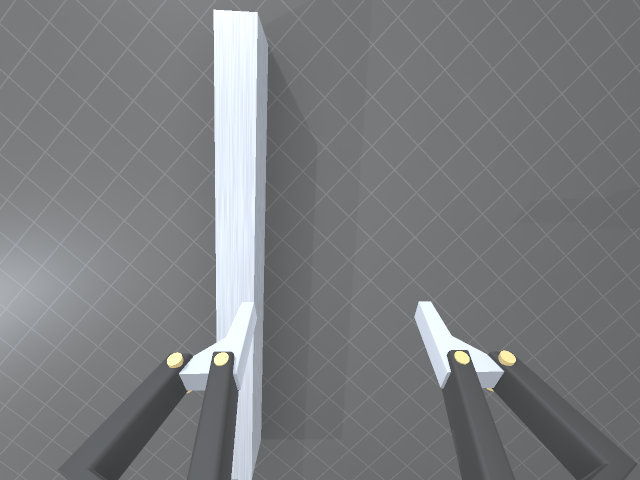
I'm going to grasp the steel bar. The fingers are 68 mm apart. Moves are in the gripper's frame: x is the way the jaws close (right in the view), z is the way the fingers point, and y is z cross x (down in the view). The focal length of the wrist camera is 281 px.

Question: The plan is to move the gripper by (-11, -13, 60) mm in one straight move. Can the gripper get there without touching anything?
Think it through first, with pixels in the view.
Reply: Path of the gripper's tip: (336, 310) to (312, 213)
Height above the table: 69 mm to 20 mm
After 48 mm, a finger hits the steel bar at (254, 239).
Answer: No

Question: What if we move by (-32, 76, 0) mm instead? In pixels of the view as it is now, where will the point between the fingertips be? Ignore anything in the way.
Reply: (275, 402)

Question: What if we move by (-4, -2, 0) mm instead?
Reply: (326, 307)
